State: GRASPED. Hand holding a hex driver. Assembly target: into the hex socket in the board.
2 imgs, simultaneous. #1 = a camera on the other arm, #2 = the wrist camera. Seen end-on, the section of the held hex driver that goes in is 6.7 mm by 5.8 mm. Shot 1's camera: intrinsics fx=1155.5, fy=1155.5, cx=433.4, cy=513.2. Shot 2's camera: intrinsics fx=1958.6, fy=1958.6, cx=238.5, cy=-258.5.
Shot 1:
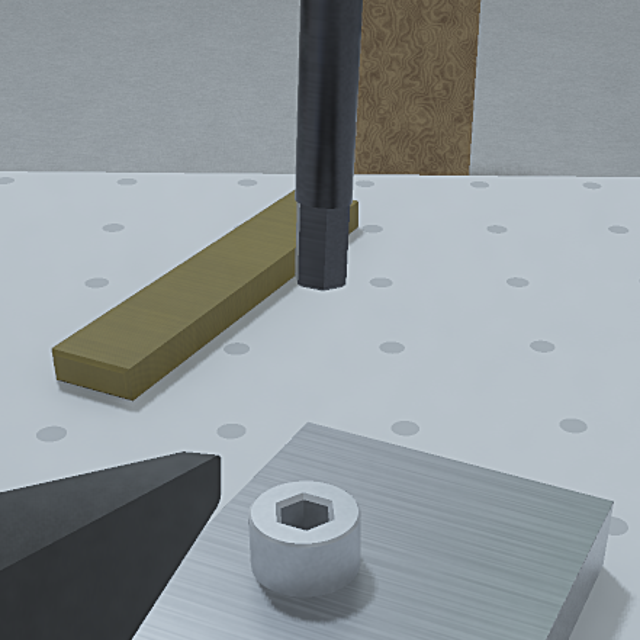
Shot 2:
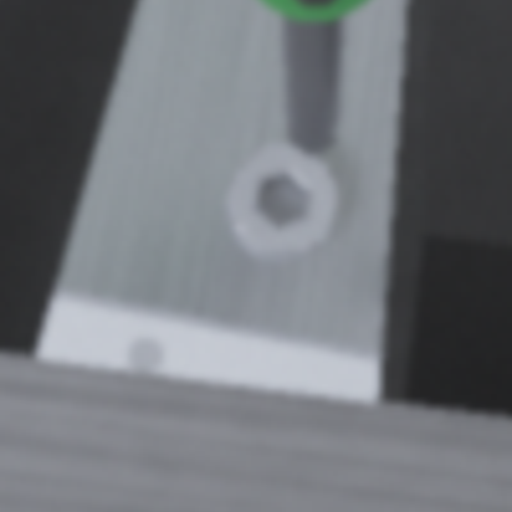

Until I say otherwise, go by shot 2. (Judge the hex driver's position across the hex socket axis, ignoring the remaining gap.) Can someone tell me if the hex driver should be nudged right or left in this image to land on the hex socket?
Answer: It should be nudged left.
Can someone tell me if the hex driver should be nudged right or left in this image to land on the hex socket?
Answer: It should be nudged left.
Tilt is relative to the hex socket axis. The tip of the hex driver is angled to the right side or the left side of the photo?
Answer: It is angled to the right side.
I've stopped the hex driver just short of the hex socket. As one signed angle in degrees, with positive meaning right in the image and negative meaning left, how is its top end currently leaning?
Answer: -6°
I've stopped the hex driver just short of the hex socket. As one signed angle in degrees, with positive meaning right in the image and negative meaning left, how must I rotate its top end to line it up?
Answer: 6°
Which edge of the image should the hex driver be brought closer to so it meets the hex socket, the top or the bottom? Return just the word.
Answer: bottom
